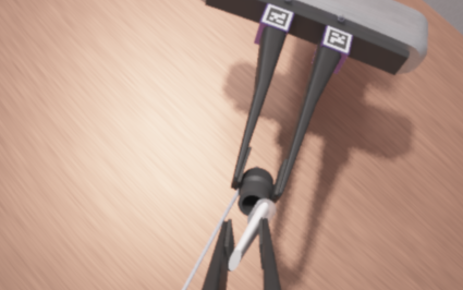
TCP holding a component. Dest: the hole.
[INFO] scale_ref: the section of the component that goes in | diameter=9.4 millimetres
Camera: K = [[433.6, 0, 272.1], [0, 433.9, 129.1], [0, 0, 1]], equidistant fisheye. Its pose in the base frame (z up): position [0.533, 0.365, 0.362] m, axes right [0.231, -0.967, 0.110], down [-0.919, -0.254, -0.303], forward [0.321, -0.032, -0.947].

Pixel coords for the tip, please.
[266, 207]
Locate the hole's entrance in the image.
[252, 204]
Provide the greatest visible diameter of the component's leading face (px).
20 px
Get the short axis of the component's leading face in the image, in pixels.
16 px
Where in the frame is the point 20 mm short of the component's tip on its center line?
[252, 231]
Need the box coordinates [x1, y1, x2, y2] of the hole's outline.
[241, 195, 263, 213]
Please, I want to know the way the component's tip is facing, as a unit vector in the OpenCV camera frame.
[0.28, -0.34, 0.90]
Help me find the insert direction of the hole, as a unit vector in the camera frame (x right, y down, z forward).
[0.06, -0.34, 0.94]
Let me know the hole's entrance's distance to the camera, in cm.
19.7 cm
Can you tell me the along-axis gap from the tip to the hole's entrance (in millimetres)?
1.2 mm
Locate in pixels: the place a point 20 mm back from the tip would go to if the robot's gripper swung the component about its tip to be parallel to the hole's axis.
[262, 232]
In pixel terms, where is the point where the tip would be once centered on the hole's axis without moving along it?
[252, 205]
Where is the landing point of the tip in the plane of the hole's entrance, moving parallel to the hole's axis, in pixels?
[266, 206]
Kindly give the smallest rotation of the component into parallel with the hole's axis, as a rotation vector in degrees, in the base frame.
[10, 4, 8]
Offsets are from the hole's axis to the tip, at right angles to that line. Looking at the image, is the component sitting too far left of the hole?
No
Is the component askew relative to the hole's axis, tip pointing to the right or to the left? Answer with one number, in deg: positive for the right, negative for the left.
13
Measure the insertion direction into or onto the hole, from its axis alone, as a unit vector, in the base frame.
[0.63, 0.00, -0.78]
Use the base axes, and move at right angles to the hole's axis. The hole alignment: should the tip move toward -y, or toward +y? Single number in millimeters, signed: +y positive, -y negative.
6.2
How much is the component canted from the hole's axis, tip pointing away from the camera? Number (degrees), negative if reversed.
-3
